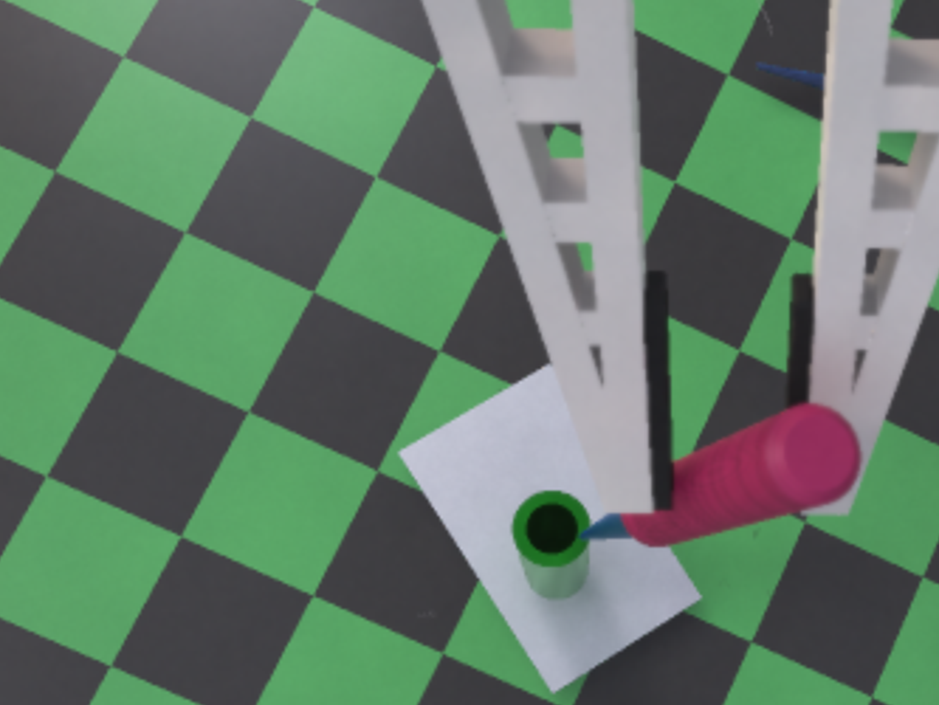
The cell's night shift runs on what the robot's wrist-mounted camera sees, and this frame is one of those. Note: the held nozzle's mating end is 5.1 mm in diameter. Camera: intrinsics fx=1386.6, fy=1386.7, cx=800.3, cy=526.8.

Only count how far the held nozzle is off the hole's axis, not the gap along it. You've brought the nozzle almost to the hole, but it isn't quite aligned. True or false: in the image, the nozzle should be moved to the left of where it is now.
True
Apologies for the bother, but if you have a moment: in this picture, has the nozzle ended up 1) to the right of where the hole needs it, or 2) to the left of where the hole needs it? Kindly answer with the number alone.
1
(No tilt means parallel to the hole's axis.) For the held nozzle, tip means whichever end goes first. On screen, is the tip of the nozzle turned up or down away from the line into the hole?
up
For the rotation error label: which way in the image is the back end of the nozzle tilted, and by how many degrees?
Right, 13°
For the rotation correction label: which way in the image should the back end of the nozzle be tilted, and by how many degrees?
Left, 13°
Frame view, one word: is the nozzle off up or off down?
down
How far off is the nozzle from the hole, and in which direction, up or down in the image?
1.5 mm down
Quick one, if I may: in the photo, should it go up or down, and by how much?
Up, 1.5 mm
